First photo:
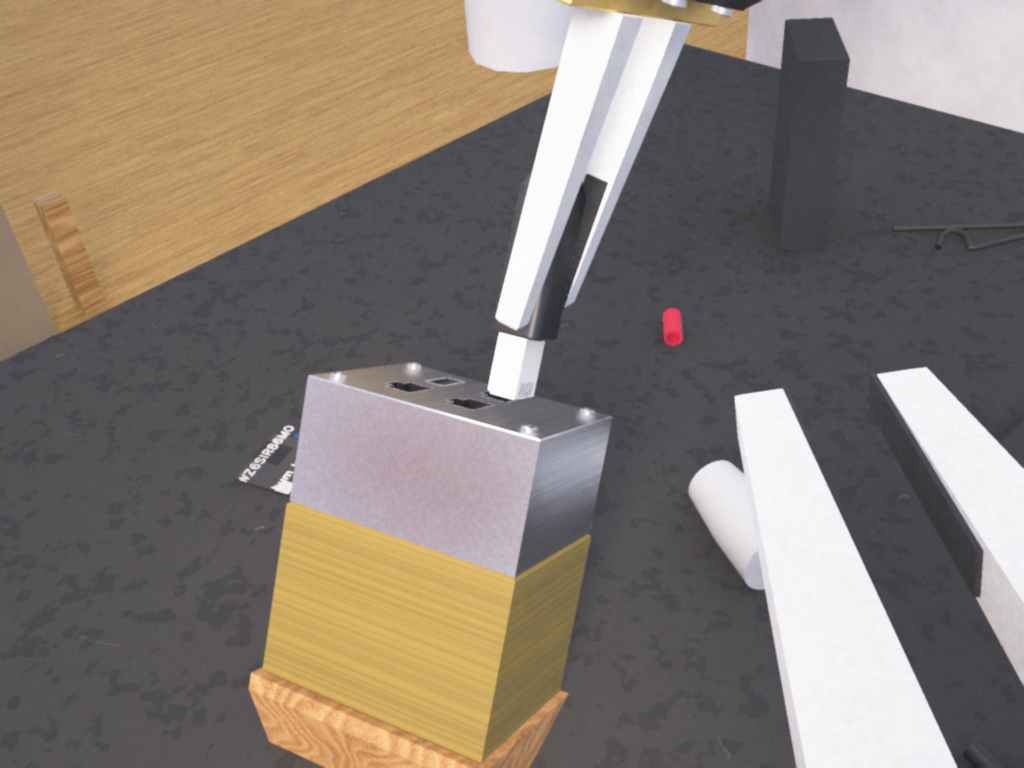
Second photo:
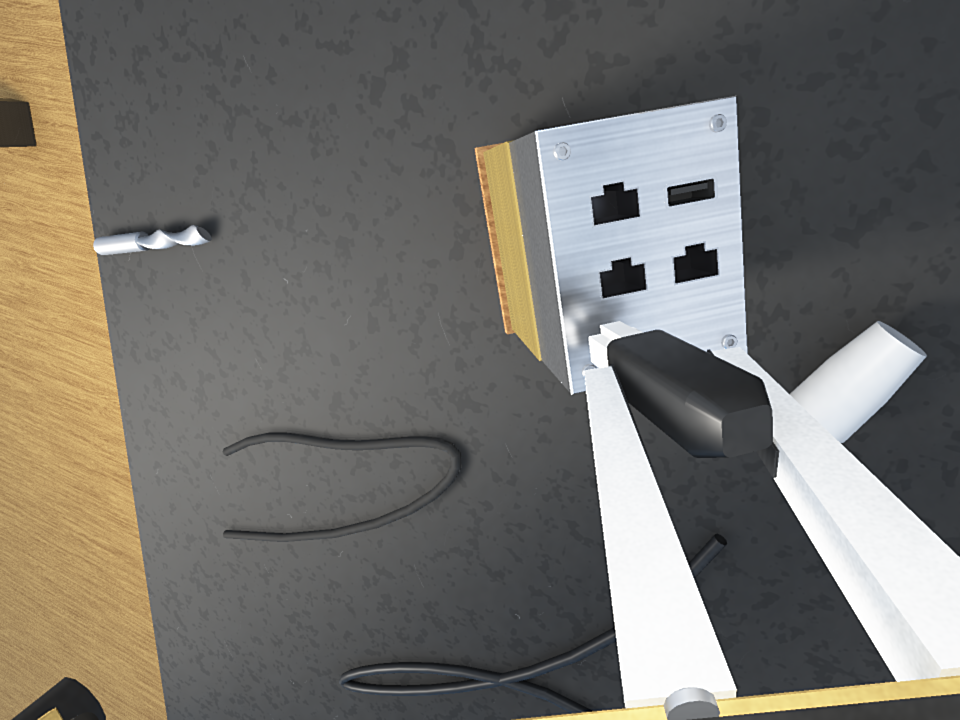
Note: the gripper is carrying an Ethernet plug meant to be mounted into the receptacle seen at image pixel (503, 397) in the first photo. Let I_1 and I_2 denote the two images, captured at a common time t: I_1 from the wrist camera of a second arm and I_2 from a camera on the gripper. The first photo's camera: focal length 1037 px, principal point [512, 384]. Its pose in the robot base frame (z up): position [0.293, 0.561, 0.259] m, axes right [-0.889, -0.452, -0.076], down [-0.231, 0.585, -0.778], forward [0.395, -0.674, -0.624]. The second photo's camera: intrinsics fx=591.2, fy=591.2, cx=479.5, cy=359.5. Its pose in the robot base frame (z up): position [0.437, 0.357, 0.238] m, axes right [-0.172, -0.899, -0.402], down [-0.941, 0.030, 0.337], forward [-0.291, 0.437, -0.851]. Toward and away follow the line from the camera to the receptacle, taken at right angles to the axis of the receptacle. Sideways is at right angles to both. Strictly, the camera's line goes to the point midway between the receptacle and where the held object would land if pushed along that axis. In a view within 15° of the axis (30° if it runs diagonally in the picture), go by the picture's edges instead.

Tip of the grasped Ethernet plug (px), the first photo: [511, 395]
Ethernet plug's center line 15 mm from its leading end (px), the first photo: [524, 335]
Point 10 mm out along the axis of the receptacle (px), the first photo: [510, 361]
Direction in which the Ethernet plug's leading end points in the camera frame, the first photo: [-0.20, 0.97, 0.14]
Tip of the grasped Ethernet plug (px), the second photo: [611, 343]
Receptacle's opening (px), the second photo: [696, 266]
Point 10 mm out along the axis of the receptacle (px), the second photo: [716, 271]
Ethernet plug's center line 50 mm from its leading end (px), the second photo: [725, 416]
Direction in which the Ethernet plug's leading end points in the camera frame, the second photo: [-0.17, -0.27, 0.95]
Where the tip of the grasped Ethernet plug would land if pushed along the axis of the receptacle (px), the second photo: [603, 338]
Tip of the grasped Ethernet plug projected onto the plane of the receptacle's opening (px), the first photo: [507, 420]

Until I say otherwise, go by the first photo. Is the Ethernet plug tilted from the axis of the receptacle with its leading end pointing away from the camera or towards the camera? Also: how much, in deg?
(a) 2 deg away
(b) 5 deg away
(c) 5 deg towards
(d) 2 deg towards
d

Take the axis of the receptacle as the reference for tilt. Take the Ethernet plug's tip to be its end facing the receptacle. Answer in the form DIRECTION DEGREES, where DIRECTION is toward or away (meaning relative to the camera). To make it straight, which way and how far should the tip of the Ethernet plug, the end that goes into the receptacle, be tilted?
away 2

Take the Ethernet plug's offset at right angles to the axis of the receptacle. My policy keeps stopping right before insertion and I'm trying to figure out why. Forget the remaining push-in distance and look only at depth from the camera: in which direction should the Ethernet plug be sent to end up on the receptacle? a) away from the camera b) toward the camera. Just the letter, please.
a

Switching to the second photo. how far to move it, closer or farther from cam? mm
farther, 14.6 mm

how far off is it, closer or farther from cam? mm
closer, 14.6 mm
